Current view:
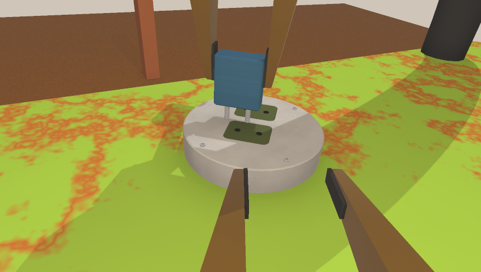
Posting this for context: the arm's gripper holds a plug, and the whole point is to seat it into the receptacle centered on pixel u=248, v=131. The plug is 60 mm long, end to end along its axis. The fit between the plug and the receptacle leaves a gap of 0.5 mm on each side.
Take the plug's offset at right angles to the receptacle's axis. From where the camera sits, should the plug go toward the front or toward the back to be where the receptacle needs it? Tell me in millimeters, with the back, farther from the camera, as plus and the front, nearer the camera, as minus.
-17.8 mm

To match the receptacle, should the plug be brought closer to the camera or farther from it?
Closer

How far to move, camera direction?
17.8 mm toward the camera.

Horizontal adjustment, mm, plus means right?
10.7 mm

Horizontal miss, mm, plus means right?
-10.7 mm

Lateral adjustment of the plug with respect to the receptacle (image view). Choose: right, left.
Right
